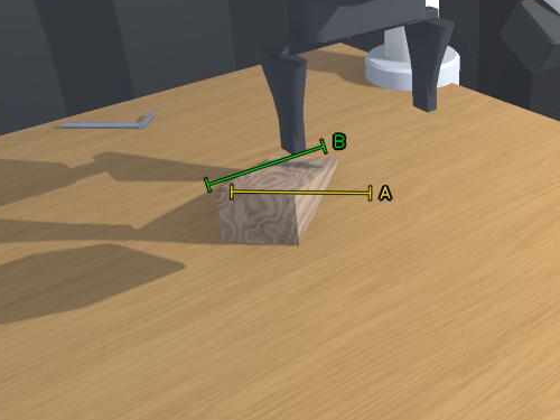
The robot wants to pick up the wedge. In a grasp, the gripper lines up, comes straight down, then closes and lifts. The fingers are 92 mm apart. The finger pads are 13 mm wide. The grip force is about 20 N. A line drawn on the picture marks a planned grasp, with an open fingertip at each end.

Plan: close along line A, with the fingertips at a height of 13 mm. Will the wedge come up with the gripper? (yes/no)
yes
